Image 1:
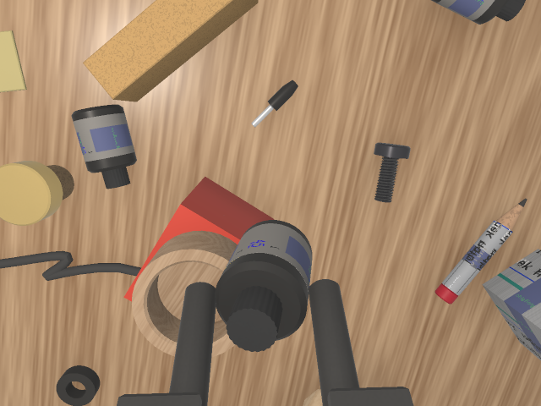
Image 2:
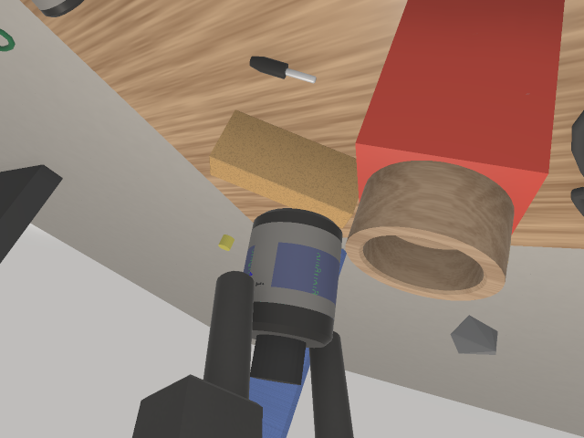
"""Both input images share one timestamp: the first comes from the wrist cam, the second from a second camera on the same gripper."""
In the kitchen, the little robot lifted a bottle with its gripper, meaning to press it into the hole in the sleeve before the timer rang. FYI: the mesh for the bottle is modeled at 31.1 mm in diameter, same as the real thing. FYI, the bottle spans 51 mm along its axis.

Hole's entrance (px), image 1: (192, 306)
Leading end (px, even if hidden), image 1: (275, 252)
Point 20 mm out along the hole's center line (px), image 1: (183, 331)
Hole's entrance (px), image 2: (419, 267)
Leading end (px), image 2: (298, 225)
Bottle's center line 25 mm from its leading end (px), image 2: (287, 296)
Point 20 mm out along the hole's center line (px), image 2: (406, 321)
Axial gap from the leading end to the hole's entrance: 3.0 mm
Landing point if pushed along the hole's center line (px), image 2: (301, 218)
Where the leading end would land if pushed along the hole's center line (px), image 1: (275, 249)
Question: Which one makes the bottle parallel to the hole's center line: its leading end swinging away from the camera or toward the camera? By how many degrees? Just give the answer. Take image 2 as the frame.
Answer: Away, 3°
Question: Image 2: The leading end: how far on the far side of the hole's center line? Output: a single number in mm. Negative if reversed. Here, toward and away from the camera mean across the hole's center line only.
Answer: -9.2
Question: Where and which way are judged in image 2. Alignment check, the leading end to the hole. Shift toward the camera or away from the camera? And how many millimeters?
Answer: Away, 9.2 mm
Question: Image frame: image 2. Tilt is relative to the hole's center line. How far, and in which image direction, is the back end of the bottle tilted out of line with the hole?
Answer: 12° to the right
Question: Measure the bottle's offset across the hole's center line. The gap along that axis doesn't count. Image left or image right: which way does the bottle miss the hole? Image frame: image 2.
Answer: Image left
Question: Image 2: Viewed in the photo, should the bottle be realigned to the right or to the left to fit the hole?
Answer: Right
